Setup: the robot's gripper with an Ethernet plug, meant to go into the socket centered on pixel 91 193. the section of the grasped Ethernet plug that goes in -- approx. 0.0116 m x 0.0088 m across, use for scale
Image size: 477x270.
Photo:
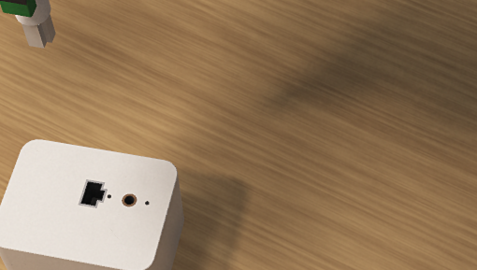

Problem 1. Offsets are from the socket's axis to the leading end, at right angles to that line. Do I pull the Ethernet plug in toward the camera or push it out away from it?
Pull it in toward the camera, 28.4 mm.
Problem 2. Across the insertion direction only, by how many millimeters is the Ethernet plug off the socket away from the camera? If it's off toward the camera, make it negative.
+28.4 mm
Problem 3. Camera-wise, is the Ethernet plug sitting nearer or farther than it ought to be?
farther
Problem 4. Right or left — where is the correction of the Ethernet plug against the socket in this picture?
Right
